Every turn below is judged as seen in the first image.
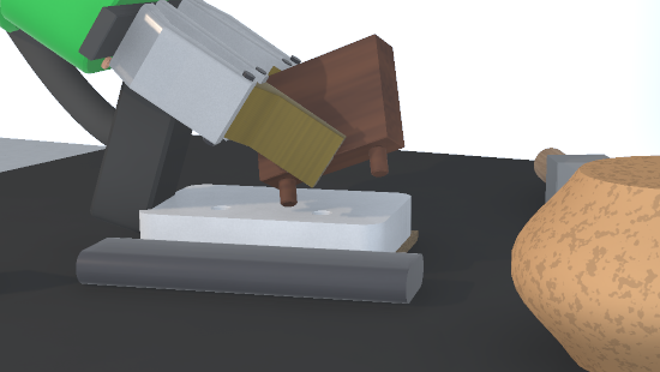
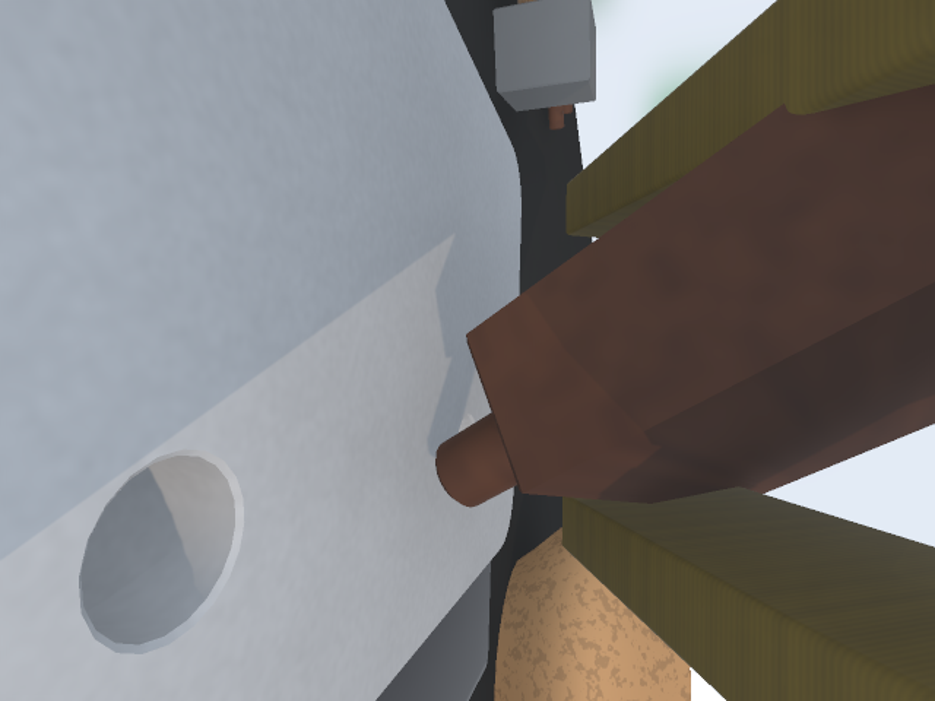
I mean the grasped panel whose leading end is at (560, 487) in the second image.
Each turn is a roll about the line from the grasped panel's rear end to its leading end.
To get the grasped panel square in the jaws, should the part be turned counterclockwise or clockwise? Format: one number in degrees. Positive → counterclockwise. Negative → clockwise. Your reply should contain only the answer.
-15
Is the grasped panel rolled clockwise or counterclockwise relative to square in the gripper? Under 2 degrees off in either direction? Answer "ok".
Counterclockwise
